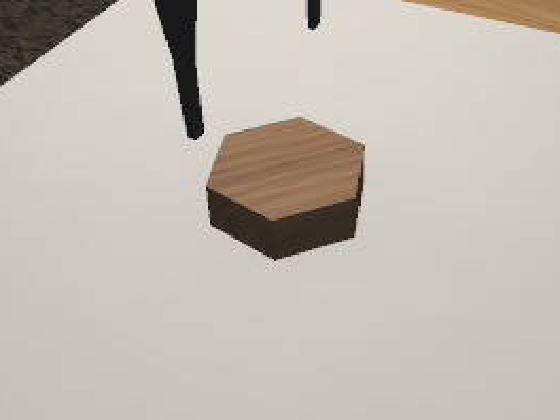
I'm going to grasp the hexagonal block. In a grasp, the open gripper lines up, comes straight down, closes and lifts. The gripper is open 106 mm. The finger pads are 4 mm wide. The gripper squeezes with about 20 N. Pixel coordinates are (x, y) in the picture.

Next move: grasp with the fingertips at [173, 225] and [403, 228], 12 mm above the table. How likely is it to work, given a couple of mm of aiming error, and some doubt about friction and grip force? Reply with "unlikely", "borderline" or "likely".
unlikely
